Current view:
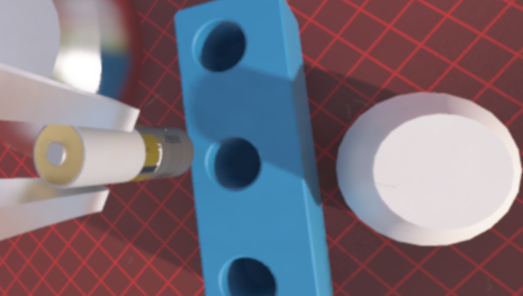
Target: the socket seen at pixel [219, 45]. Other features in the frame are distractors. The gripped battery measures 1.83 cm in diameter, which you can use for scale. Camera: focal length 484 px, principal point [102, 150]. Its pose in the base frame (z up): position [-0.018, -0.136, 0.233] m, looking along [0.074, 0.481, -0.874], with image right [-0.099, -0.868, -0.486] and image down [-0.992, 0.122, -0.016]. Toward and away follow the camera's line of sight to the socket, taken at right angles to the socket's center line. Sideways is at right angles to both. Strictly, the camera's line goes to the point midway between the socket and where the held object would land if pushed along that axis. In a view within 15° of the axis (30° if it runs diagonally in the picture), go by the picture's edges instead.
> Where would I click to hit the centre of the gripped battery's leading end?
[171, 152]
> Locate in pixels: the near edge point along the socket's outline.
[243, 52]
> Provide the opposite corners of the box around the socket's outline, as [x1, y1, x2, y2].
[194, 20, 245, 71]
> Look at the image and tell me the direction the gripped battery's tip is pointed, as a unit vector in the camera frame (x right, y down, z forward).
[0.58, -0.01, 0.82]
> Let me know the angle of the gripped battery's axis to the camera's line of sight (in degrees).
27
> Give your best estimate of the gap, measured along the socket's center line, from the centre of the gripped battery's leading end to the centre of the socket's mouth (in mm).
14.0
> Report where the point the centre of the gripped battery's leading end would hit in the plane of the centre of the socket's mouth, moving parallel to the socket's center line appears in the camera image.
[184, 152]
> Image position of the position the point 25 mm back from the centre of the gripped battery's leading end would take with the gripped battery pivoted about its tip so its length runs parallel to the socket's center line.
[144, 150]
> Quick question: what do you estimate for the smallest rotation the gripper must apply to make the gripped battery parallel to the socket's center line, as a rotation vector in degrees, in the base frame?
[6, 0, 0]
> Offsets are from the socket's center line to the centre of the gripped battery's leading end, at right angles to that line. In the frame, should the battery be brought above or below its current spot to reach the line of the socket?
Above
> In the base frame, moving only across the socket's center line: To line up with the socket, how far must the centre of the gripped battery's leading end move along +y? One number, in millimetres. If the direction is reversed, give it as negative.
-18.4
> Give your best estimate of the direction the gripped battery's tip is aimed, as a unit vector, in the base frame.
[0.01, -0.11, -0.99]
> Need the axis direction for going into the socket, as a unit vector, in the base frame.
[0.00, 0.00, -1.00]
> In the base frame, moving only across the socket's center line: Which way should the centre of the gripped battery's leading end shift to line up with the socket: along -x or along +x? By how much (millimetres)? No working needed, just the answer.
39.0 mm +x
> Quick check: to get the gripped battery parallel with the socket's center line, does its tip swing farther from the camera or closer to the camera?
farther
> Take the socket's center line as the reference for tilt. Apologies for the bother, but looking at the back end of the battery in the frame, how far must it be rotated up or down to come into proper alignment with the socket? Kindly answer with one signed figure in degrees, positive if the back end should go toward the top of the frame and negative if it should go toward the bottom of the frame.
+3°
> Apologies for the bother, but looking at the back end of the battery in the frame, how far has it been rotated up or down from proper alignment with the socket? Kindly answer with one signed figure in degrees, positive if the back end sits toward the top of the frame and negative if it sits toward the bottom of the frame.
-3°
